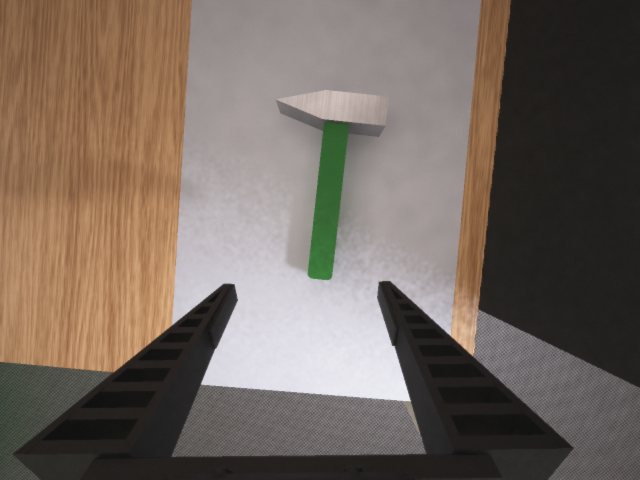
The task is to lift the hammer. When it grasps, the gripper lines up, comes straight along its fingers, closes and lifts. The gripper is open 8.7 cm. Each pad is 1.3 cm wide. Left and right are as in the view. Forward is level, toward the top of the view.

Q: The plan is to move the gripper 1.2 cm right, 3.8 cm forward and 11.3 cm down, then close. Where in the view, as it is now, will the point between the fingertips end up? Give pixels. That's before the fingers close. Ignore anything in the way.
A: (324, 230)

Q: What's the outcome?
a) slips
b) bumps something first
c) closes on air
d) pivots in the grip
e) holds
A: d

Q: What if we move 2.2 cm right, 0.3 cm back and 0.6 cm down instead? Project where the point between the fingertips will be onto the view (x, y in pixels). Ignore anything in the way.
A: (342, 292)

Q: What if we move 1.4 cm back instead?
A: (306, 312)

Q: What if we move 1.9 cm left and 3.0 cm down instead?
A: (283, 281)

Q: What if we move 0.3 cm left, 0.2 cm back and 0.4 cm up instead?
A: (301, 295)

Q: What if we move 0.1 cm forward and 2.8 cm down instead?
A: (309, 280)

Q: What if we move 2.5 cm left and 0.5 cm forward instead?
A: (266, 282)

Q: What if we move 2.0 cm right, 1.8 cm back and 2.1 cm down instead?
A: (337, 309)

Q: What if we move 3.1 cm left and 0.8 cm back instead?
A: (256, 303)
